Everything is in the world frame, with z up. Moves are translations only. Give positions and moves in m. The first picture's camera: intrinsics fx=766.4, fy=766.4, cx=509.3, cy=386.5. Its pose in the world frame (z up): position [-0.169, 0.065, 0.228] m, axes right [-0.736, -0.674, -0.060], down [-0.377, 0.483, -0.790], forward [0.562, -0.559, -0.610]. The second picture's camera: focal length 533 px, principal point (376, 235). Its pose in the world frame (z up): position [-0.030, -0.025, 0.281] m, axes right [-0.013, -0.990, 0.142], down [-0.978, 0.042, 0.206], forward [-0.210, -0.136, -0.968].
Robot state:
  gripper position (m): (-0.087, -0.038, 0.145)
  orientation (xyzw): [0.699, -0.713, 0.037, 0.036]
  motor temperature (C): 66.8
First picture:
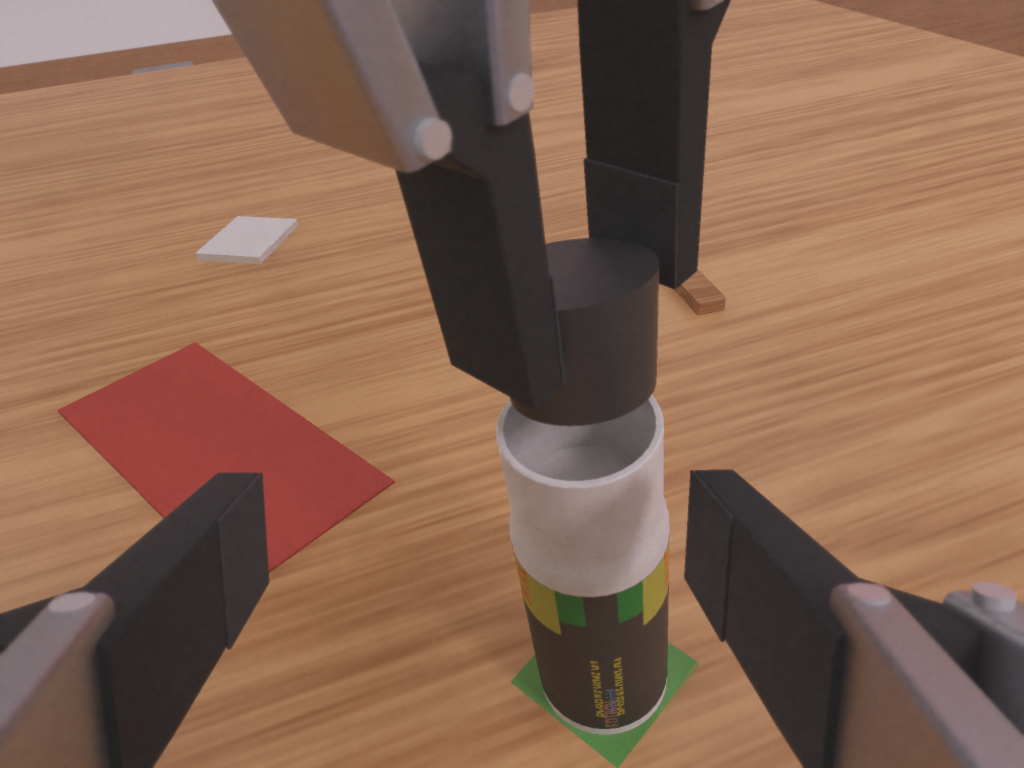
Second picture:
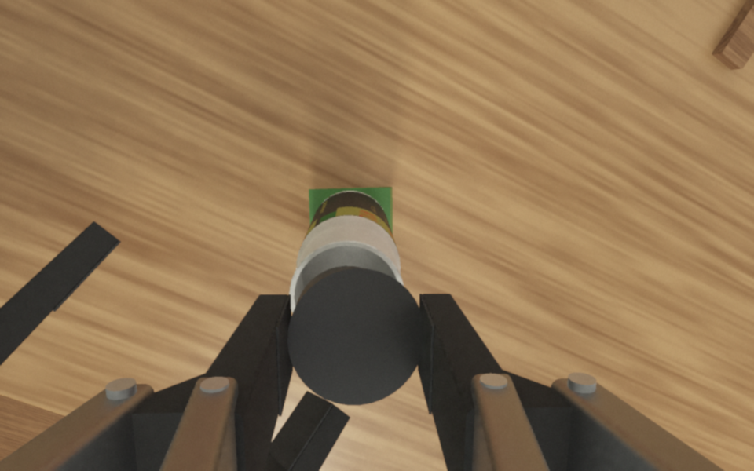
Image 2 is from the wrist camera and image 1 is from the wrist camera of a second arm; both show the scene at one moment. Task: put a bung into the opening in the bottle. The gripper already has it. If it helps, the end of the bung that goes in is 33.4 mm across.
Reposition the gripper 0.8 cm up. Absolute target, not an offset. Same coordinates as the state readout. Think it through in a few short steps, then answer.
Now at (-0.087, -0.038, 0.145)
Move by (0.000, 0.000, 0.008)
x: -0.087 + 0.000 = -0.087
y: -0.038 + 0.000 = -0.038
z: 0.145 + 0.008 = 0.153
=> (-0.087, -0.038, 0.153)
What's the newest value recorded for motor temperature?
66.8 C
